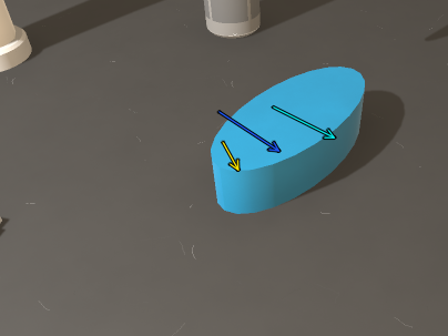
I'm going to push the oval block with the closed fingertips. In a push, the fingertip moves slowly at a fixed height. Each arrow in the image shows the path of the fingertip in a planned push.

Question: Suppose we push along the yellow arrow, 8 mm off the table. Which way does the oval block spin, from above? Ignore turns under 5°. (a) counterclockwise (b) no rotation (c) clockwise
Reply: a
